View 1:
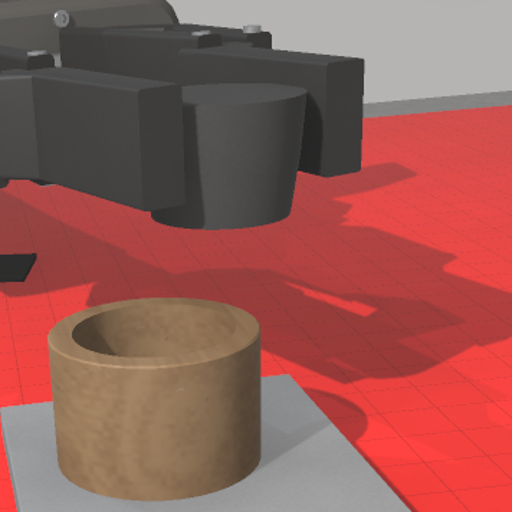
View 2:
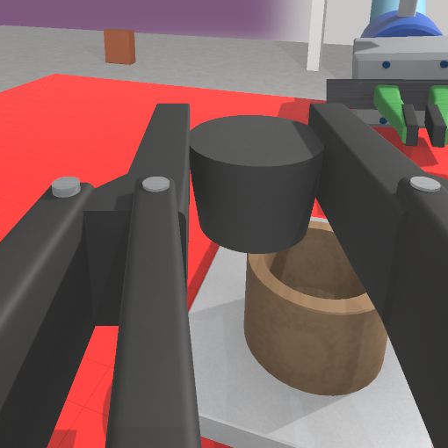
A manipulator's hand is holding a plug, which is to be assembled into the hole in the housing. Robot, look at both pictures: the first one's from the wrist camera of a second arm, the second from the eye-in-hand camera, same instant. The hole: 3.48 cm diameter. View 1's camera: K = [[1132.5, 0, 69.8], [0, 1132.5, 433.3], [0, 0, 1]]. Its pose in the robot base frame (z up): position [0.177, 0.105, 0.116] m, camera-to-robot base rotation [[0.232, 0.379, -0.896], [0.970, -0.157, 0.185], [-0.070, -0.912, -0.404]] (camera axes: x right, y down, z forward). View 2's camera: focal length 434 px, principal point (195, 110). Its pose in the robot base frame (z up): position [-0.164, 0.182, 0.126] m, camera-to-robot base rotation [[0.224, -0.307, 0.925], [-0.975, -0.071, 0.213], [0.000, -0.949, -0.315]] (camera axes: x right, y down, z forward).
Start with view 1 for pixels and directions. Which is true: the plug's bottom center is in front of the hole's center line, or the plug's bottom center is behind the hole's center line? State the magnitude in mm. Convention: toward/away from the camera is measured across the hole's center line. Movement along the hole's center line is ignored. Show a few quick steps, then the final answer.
View 1: bottom at (220, 213), hole at (153, 329)
View 2: bottom at (252, 220), hole at (319, 259)
Let g be the gap along the axis, d the offset away from view 1's camera, and s the offset to the right in view 1
s ≈ 15.1 mm
In view 1 it looks 24.5 mm out along the axis: 0.95 g + 0.32 d - 0.01 s = 24.5
In view 2 it looks 6.9 mm out along the axis: 0.81 g - 0.57 d + 0.13 s = 6.9
Solving: g = 19.5 mm, d = 19.1 mm
Final answer: Behind, 19.1 mm
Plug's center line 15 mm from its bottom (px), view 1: (220, 143)
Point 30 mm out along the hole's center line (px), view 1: (147, 187)
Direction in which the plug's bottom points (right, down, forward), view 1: [0.05, 0.92, 0.40]
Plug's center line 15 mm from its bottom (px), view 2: (253, 172)
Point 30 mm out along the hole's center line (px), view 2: (328, 173)
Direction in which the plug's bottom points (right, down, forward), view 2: [0.02, 0.95, 0.32]
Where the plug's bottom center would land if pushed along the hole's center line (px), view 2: (249, 277)
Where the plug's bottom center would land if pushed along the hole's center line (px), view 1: (221, 299)
